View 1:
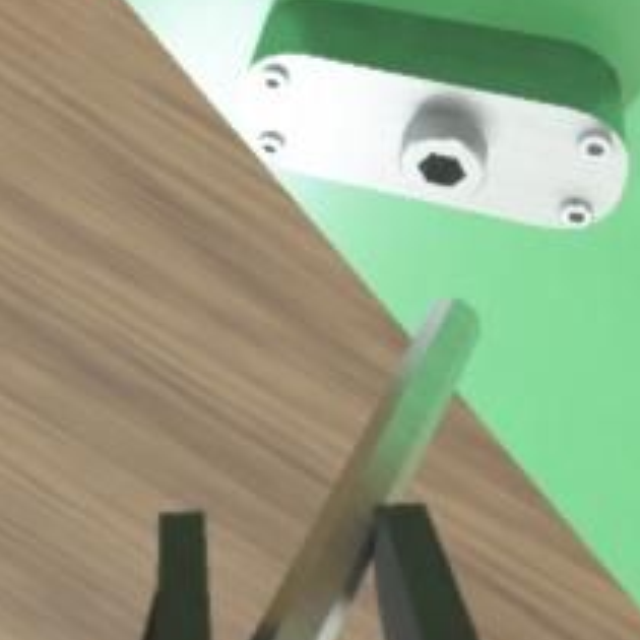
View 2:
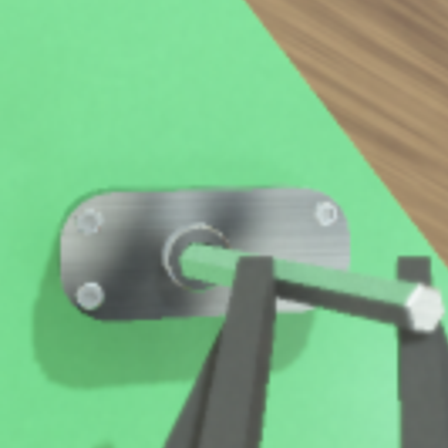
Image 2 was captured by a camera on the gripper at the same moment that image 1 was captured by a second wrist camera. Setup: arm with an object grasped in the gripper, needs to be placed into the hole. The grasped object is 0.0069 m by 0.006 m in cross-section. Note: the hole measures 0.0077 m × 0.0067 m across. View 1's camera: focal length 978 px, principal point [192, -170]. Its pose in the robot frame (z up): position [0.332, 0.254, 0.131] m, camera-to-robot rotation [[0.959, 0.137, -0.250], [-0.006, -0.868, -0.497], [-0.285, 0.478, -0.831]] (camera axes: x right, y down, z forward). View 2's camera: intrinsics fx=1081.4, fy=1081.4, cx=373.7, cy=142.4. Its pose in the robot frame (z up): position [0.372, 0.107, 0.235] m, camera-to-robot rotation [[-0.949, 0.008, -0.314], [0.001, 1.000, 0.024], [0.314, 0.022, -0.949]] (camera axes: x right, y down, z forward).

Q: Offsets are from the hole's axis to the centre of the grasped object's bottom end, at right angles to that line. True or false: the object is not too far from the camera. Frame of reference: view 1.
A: False
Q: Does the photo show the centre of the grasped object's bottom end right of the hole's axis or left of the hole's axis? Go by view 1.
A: Right
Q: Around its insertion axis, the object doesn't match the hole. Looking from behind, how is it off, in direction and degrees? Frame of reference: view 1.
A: Clockwise by 15°
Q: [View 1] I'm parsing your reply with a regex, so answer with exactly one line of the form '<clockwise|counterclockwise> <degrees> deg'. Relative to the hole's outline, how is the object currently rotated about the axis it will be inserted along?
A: clockwise 15 deg
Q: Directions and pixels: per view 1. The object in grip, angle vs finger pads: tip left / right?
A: Right
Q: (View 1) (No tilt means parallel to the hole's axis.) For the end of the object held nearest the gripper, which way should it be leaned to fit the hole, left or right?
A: right
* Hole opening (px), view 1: [441, 170]
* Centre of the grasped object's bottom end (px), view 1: [459, 312]
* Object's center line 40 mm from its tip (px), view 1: [312, 599]
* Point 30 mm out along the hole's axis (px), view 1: [424, 351]
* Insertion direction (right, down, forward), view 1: [0.28, -0.48, 0.83]
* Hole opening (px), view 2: [199, 258]
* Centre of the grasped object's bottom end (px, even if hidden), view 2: [195, 261]
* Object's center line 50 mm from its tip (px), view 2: [362, 296]
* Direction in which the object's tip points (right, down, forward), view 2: [-0.61, -0.01, 0.80]
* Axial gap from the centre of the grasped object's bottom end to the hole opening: 21.5 mm
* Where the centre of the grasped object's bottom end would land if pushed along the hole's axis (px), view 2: [178, 247]
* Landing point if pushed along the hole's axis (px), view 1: [467, 187]
